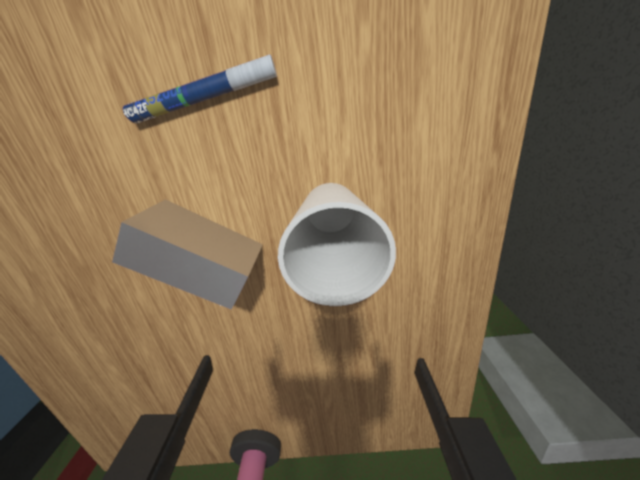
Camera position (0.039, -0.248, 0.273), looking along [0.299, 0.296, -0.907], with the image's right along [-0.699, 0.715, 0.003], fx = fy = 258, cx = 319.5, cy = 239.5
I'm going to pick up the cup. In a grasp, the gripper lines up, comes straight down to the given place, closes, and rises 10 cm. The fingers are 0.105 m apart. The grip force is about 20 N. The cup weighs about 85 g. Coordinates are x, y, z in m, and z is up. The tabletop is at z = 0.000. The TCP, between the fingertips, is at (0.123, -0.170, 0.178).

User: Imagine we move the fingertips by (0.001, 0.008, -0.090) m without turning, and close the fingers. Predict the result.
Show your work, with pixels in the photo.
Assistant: Open fingertips: (260, 276) and (384, 279)
Their height above the table: 0.088 m
Way in: clear.
The fingers overlap it by 0.024 m from their tips.
They only catch its edge, so the first finger pushes it aside.
Answer: A finger catches its edge, and pushes it aside.
